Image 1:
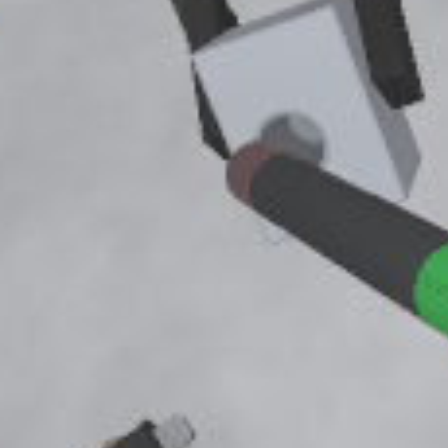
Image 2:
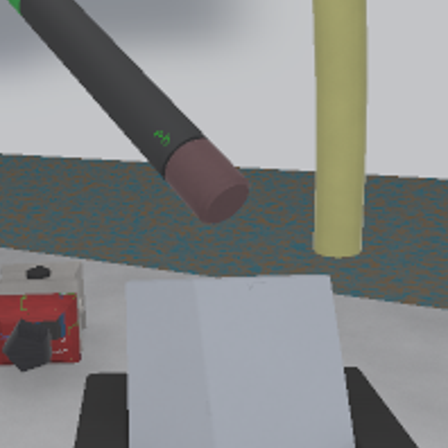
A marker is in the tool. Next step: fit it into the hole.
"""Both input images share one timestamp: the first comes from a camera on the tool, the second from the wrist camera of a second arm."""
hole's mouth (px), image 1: (290, 149)
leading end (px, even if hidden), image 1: (255, 172)
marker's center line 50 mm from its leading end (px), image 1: (369, 237)
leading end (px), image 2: (227, 204)
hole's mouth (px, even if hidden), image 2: (232, 329)
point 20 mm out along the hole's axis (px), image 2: (224, 231)
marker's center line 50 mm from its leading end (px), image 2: (96, 61)
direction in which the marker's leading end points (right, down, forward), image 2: [0.51, 0.70, -0.51]
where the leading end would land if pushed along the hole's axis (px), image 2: (238, 324)
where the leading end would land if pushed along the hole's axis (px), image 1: (282, 139)

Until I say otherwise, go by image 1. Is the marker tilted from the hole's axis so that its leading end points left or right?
left

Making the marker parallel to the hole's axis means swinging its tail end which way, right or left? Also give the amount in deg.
left, 32°

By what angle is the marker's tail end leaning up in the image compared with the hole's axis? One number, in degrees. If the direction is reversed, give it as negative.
3
